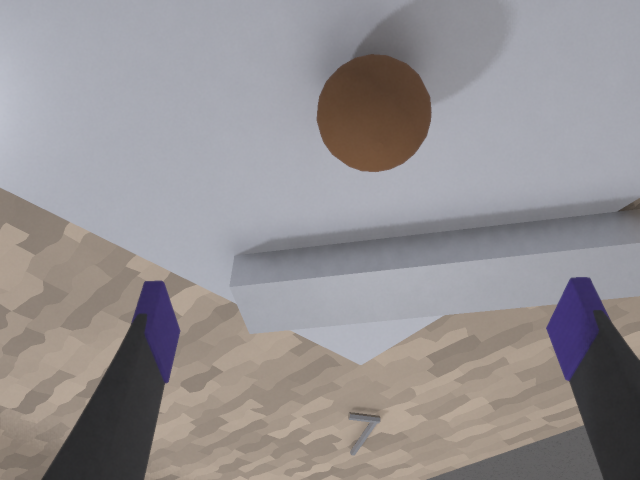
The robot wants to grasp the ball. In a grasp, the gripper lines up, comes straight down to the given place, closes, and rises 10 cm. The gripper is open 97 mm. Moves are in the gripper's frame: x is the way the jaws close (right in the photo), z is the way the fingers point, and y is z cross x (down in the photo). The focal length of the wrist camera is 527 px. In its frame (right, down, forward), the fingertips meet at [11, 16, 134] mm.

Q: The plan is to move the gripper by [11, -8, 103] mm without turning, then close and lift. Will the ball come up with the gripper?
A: Yes.

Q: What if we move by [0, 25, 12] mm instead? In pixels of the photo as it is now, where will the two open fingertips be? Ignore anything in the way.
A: [198, 328] and [518, 326]

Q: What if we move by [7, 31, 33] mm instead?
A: [231, 286] and [518, 284]
